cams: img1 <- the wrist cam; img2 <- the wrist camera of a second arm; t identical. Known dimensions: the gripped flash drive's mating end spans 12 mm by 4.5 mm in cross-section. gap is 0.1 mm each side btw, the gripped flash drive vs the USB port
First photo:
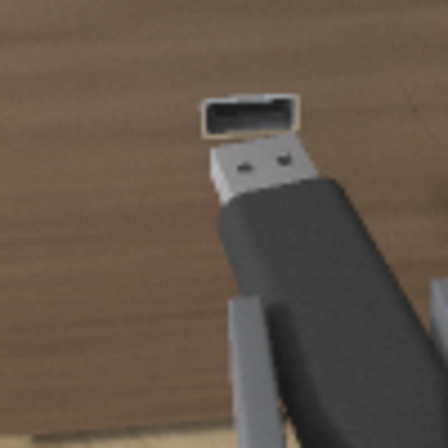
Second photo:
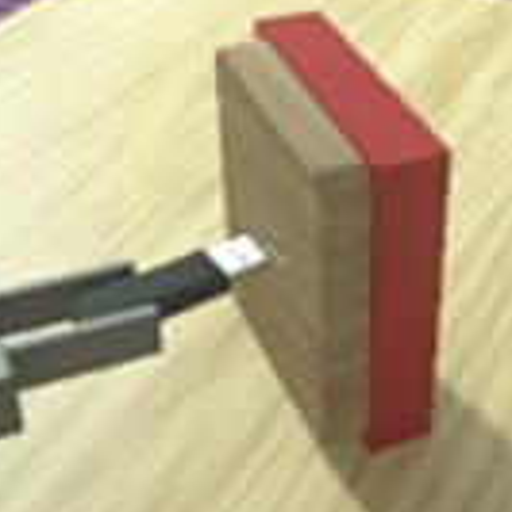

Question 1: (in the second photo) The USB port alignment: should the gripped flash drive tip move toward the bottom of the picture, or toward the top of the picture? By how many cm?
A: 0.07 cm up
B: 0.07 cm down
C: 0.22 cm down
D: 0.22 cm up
D
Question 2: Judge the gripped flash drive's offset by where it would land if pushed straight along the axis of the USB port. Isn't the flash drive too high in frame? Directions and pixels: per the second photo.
No
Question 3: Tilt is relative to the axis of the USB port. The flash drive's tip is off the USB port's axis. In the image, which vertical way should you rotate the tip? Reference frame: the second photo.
Down
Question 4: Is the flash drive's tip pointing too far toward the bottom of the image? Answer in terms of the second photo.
No
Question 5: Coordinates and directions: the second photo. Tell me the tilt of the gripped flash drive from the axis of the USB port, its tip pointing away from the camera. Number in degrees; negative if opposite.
7
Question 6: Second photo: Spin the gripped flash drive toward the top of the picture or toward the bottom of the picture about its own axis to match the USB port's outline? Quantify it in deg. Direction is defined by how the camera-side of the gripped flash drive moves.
Down, 1 deg
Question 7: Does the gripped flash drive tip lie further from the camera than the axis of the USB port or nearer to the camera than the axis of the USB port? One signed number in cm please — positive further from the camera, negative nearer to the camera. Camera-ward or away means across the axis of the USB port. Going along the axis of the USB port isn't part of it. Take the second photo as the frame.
0.19
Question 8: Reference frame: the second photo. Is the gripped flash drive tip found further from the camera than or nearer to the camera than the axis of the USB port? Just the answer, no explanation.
Further
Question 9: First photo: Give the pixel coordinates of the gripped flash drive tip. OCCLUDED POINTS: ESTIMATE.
[253, 153]
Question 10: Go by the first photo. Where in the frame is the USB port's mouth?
[250, 116]
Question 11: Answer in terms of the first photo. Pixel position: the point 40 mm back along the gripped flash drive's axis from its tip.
[367, 389]
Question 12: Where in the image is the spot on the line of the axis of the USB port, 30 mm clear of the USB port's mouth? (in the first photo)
[279, 262]
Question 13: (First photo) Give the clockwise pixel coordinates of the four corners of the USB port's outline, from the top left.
[205, 103], [294, 97], [294, 128], [206, 134]
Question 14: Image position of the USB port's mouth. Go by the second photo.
[272, 241]
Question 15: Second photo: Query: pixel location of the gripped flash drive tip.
[257, 253]
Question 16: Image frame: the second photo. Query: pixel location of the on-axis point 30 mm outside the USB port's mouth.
[161, 268]
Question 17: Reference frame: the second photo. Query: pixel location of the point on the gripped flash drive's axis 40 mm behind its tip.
[116, 311]
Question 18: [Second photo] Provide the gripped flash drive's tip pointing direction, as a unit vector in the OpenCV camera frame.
[0.78, -0.36, 0.51]
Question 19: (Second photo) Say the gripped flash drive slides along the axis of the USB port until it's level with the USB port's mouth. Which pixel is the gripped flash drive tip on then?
[273, 249]
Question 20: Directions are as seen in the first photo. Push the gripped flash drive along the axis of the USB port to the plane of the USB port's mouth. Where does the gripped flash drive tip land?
[250, 135]
